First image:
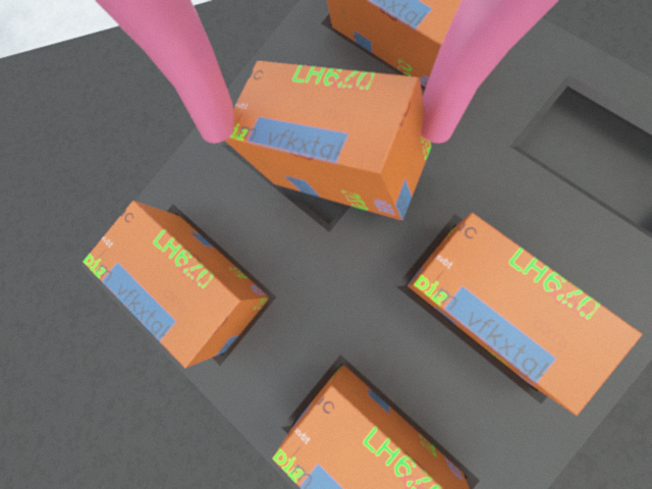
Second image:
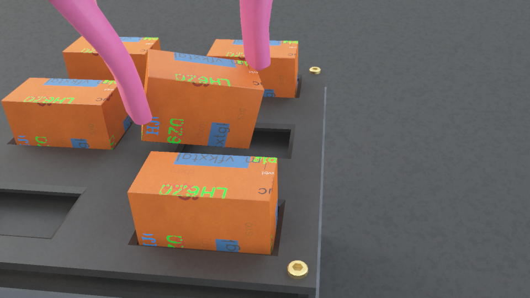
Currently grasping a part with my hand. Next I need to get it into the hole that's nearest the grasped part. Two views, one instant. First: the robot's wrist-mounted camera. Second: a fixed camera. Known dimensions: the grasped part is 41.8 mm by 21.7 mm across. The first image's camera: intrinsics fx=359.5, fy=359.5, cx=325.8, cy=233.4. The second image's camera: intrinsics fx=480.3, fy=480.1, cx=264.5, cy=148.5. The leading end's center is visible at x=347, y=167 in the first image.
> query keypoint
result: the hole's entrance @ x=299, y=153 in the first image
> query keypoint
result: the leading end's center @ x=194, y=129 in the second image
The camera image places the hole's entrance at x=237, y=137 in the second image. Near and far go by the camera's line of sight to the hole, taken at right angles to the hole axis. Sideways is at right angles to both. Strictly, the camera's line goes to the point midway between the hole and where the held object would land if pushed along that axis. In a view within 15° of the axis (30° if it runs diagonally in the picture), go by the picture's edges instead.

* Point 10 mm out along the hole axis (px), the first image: x=291, y=141
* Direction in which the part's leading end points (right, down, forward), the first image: [0.35, 0.30, 0.89]
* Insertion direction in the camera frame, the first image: [0.16, 0.14, 0.98]
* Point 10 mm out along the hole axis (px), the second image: x=236, y=117
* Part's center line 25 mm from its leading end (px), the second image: x=204, y=75
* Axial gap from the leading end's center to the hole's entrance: 6.0 mm
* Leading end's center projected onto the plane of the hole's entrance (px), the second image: x=196, y=141
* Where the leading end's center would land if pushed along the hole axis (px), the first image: x=349, y=173
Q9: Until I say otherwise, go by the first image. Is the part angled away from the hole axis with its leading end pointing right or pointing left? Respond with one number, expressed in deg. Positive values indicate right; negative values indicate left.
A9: 6
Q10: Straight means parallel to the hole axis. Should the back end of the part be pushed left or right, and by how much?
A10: Right, 6°
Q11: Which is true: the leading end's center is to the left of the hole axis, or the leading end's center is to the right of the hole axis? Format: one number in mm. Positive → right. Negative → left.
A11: 10.9
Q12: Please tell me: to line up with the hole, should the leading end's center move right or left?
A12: Left
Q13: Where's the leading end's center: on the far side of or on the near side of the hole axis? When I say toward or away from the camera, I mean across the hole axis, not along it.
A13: Near side
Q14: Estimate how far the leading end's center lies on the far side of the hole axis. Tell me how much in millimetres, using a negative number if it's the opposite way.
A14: -13.3
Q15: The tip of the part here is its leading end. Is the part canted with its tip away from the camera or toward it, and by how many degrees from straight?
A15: Tip toward the camera, 13°
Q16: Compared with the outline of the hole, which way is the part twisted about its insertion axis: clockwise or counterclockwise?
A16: It's twisted counterclockwise.
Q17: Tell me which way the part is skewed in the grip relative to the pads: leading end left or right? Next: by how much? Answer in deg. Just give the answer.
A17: Right, 20°
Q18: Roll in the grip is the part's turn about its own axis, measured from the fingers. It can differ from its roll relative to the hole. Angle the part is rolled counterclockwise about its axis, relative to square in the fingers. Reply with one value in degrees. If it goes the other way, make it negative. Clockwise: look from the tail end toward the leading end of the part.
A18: -24
